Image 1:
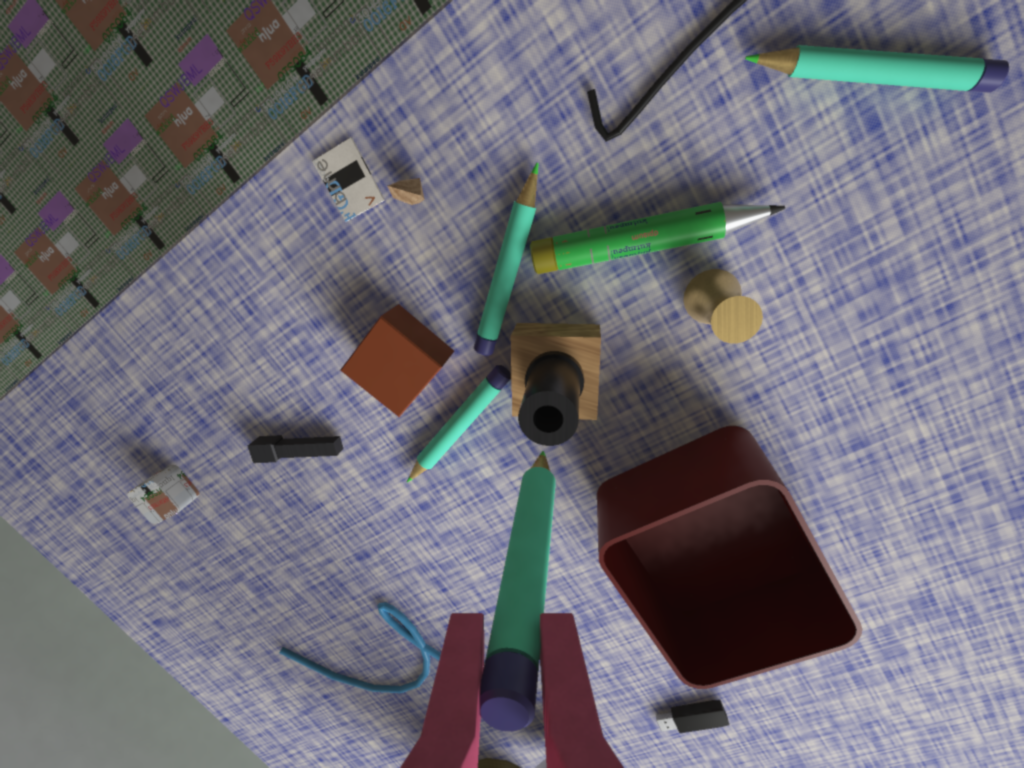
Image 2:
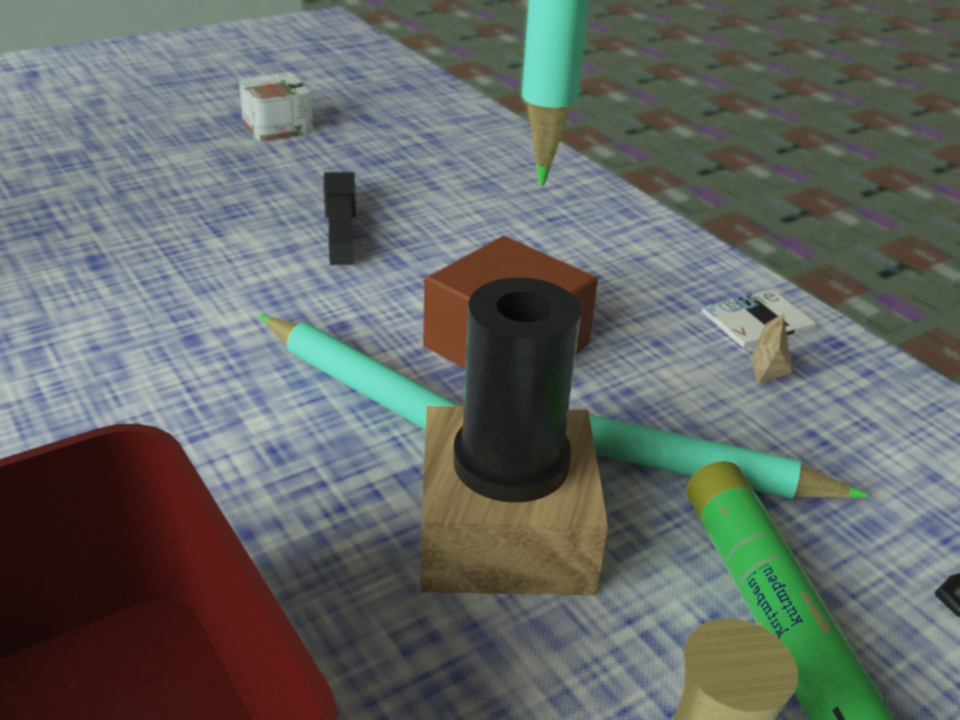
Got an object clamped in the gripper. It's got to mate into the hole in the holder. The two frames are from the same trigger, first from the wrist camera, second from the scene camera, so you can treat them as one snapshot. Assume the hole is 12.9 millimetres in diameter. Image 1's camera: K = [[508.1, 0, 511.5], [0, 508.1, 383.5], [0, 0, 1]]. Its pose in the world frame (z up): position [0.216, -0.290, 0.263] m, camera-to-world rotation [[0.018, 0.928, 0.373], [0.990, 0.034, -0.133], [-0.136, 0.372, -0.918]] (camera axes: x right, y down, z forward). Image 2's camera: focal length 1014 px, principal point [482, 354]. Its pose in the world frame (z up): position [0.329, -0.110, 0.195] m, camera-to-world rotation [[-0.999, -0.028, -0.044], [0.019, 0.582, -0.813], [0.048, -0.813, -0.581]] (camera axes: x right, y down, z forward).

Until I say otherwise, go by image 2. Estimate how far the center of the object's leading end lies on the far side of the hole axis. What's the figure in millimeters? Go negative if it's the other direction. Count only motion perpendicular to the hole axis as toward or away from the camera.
0

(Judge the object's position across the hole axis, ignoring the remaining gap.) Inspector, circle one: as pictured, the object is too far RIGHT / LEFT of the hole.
Right

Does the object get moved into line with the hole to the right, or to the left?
left

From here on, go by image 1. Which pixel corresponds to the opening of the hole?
[548, 419]

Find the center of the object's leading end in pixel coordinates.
[543, 452]

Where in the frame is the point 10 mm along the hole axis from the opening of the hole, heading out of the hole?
[546, 430]

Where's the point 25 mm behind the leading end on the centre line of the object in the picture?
[537, 491]

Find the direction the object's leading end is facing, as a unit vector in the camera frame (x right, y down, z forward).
[0.13, -0.37, 0.92]

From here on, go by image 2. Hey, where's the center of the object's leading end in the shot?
[541, 185]

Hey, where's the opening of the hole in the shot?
[524, 306]

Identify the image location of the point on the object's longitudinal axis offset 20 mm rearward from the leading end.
[550, 93]

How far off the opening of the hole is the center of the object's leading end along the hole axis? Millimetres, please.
30 mm

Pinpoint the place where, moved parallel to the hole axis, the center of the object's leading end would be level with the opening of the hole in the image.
[530, 307]

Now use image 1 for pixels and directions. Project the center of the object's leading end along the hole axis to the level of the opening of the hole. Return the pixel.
[548, 416]

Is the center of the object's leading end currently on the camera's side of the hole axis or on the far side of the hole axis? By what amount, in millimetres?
1 mm to the camera's side

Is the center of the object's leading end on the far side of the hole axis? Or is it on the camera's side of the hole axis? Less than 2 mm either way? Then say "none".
none
